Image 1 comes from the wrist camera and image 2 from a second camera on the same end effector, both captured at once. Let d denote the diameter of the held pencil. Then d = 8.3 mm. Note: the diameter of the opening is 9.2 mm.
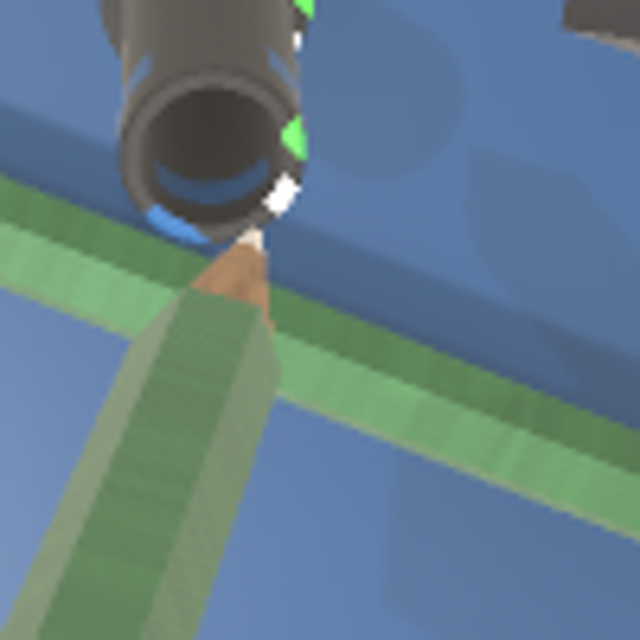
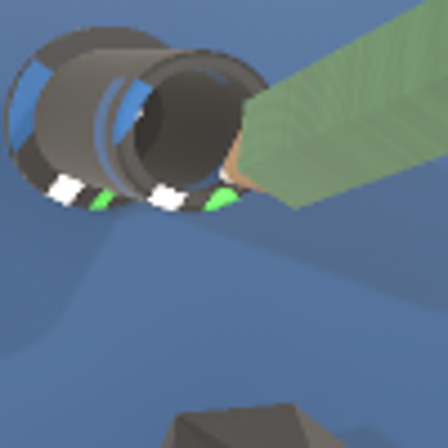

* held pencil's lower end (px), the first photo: (254,234)
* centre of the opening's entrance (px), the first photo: (211,157)
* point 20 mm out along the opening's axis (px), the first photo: (215,272)
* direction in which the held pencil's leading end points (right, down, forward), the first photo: [0.26, -0.45, 0.86]
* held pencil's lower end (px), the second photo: (226,174)
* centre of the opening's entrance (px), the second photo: (199,130)
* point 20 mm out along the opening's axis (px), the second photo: (268,141)
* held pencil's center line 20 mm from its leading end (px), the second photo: (302,139)
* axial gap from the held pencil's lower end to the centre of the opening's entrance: 11.5 mm
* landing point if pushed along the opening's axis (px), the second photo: (189,166)
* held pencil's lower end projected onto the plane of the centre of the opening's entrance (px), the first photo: (250,170)

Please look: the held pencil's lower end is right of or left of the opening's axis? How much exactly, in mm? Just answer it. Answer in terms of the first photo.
2.4 mm right

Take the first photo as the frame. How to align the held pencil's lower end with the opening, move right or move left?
left

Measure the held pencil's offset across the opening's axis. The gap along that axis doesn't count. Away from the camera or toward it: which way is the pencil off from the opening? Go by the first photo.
away

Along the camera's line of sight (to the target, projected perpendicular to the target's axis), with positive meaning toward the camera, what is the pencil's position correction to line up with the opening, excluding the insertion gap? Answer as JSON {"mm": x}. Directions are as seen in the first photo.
{"mm": 1.0}

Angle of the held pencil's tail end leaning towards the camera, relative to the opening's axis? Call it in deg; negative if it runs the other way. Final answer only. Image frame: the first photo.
1

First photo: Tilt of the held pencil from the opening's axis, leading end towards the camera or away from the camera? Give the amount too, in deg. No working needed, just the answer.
1 degree away

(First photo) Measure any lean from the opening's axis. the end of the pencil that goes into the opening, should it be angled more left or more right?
left

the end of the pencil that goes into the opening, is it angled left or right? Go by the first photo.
right
